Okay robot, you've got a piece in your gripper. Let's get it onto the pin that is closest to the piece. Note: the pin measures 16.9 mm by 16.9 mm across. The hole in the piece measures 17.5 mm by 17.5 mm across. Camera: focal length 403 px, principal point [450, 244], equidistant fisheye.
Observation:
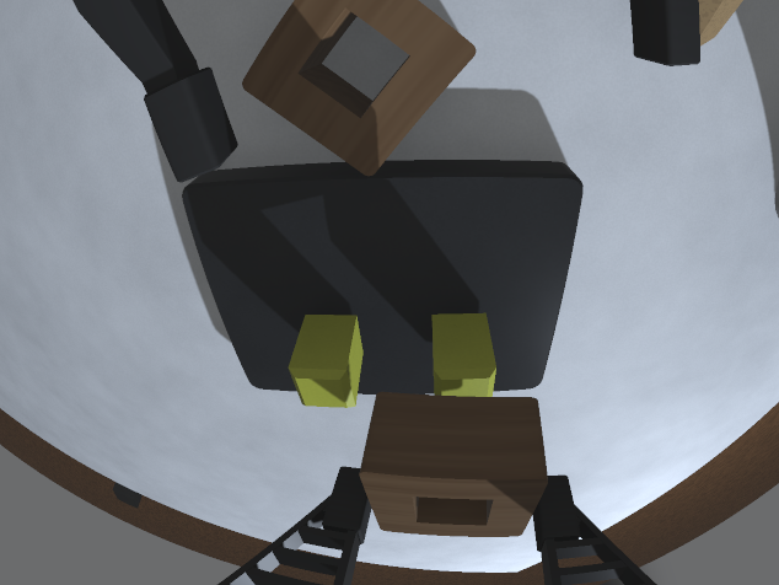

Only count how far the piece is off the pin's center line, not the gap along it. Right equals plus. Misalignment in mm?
-3.6 mm
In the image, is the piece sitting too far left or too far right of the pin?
Left
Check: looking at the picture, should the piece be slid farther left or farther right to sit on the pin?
Farther right
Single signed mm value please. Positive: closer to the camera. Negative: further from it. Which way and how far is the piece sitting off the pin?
-3.5
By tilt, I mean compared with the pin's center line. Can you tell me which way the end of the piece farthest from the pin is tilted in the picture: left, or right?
Left
